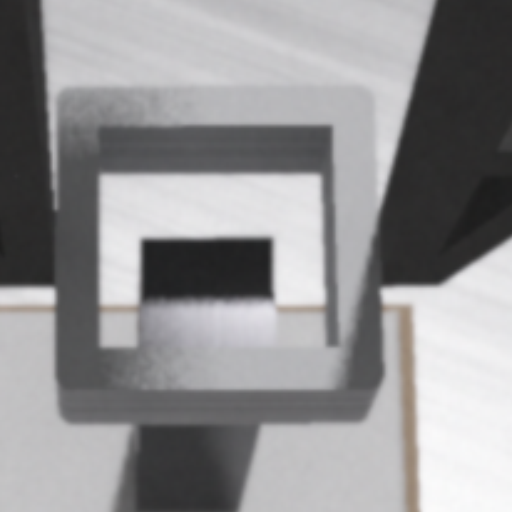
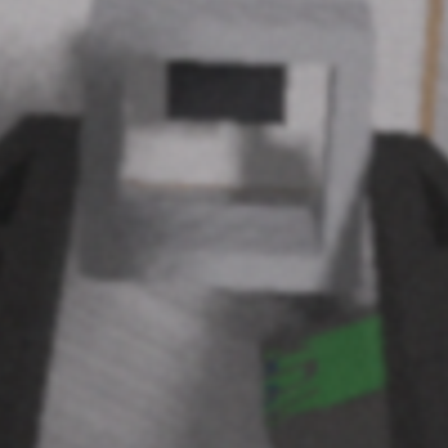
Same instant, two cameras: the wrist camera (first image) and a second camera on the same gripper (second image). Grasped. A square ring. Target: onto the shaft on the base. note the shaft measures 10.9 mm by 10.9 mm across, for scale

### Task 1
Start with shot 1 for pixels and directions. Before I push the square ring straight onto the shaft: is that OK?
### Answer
Yes. It's lined up and straight, so push it straight on.
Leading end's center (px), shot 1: [211, 278]
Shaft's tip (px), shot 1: [207, 300]
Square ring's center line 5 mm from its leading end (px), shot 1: [215, 251]
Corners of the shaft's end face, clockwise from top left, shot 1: [139, 236], [273, 236], [276, 364], [140, 364]
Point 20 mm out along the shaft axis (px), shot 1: [222, 191]
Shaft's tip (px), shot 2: [227, 67]
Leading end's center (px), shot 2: [225, 114]
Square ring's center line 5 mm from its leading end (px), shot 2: [225, 140]
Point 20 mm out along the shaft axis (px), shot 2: [225, 175]
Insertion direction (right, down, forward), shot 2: [0.02, -0.25, 0.97]
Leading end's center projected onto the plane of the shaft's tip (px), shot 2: [226, 78]
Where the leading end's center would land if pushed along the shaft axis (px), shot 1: [207, 312]
